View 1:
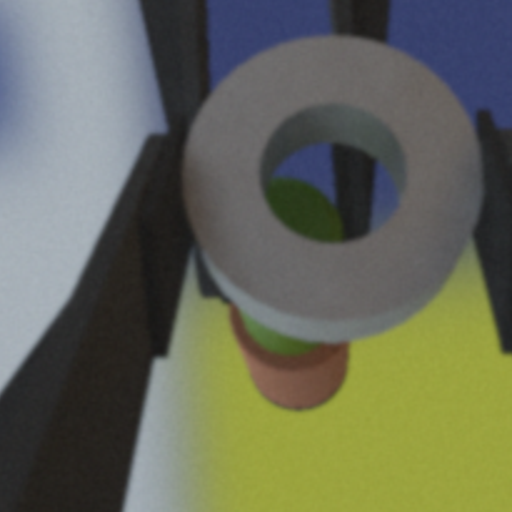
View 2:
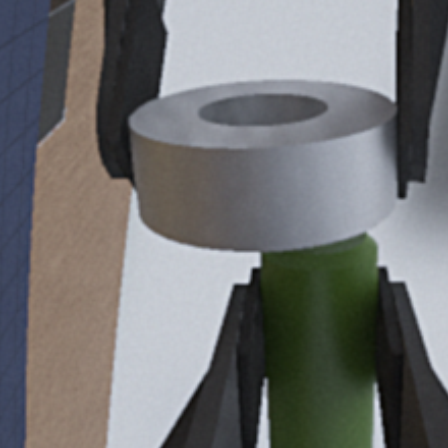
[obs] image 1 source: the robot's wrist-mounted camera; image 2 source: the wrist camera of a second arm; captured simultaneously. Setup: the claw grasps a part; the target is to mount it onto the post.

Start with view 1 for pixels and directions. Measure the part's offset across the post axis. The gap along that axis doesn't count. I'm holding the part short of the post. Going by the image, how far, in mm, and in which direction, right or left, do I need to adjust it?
8 mm, left
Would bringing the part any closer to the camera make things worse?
No
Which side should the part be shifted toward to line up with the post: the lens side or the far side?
the lens side
